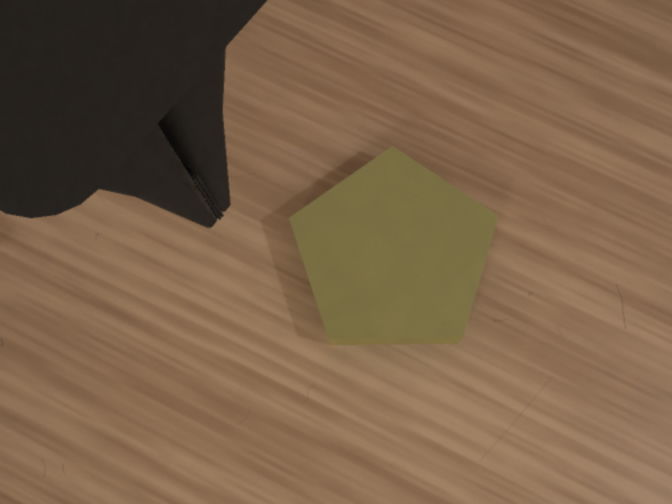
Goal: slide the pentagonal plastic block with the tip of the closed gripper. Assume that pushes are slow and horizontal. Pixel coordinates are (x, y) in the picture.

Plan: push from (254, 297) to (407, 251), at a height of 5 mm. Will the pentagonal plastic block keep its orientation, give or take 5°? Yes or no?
Yes
